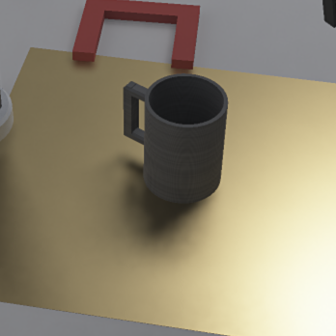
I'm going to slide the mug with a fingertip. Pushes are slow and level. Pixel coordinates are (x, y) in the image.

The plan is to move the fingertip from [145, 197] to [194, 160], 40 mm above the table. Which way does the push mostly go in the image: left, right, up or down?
right

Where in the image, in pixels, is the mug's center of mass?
[178, 140]

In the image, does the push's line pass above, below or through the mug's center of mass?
Below it

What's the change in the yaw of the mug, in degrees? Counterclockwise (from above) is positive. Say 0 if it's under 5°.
37
